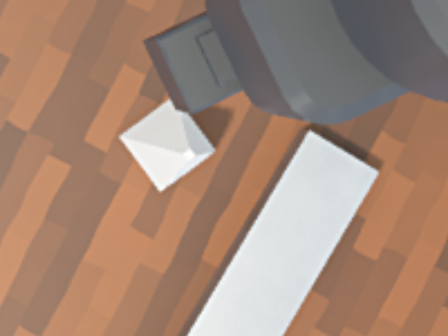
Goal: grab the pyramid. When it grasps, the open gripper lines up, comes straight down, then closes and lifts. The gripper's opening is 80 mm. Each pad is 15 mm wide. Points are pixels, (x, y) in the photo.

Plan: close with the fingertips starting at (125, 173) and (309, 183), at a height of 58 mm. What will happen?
A finger catches its edge, and pushes it aside.
